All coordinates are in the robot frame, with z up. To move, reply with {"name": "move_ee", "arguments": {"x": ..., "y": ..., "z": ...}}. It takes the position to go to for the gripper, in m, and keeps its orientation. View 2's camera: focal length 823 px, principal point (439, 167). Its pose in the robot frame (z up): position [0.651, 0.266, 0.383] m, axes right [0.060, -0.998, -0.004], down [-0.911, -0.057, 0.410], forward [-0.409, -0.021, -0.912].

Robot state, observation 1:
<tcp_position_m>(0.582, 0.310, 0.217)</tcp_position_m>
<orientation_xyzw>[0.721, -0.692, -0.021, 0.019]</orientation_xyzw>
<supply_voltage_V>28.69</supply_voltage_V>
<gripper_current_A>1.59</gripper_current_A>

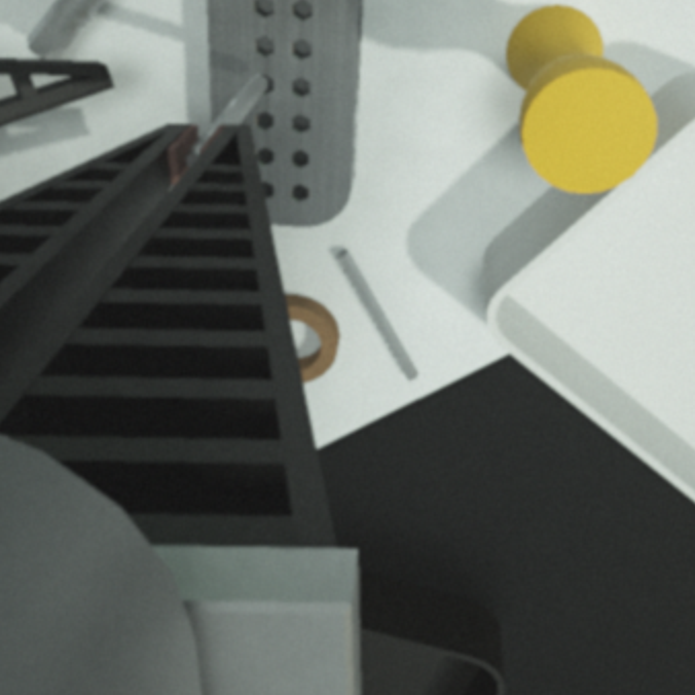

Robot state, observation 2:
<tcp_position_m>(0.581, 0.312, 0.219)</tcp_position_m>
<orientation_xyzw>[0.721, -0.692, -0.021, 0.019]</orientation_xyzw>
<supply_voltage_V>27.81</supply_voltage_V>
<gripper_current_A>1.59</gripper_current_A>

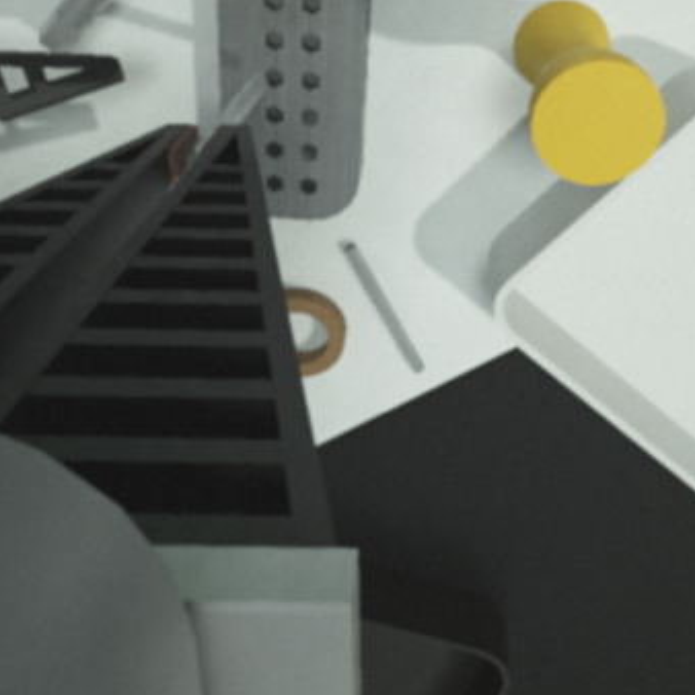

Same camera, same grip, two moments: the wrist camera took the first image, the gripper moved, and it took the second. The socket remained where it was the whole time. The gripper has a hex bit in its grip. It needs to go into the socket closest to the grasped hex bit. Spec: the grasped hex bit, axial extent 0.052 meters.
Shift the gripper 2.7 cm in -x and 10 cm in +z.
{"name": "move_ee", "arguments": {"x": 0.554, "y": 0.312, "z": 0.319}}

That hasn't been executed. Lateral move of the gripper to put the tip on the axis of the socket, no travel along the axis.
{"name": "move_ee", "arguments": {"x": 0.579, "y": 0.310, "z": 0.219}}

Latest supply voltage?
27.81 V
